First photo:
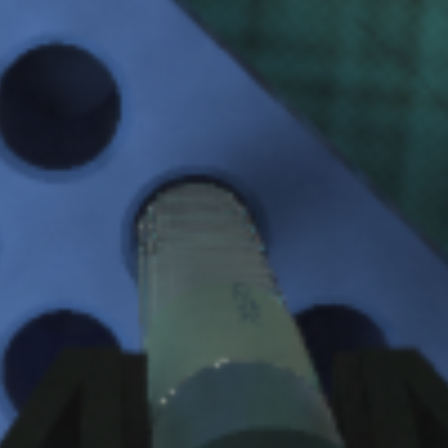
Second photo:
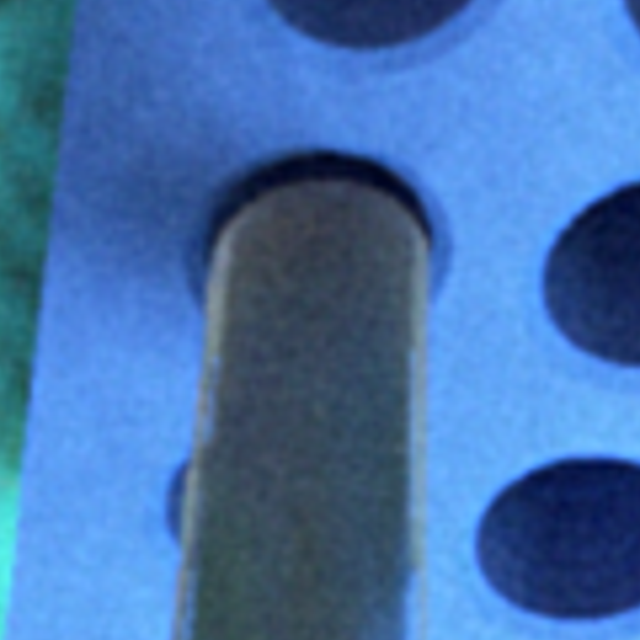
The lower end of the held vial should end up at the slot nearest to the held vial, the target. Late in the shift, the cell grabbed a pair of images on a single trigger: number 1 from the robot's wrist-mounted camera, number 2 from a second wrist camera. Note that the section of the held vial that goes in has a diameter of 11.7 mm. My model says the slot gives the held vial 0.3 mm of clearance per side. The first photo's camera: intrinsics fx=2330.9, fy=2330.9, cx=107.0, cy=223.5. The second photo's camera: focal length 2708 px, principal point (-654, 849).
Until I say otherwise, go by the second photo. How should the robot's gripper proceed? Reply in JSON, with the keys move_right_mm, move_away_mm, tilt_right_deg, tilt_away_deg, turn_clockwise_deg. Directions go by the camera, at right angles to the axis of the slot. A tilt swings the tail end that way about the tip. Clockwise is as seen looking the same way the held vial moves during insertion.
{"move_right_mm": -0.2, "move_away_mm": 0.1, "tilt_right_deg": 0, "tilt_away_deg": 0, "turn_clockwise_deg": 0}
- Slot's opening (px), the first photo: (195, 239)
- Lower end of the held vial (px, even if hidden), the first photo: (195, 243)
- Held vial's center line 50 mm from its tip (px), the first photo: (220, 350)
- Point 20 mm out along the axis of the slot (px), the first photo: (204, 275)
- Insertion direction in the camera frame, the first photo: [0.00, -0.15, 0.99]
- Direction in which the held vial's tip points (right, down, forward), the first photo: [0.00, -0.15, 0.99]
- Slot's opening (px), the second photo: (316, 257)
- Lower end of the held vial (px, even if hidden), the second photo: (318, 264)
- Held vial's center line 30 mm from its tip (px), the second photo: (300, 580)
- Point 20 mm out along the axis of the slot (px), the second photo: (304, 454)
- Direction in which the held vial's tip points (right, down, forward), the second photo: [0.28, -0.67, 0.69]
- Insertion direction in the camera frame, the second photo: [0.28, -0.66, 0.69]
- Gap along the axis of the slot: 0.0011 m
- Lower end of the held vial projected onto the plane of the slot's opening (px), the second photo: (319, 255)
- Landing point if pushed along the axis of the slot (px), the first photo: (195, 241)
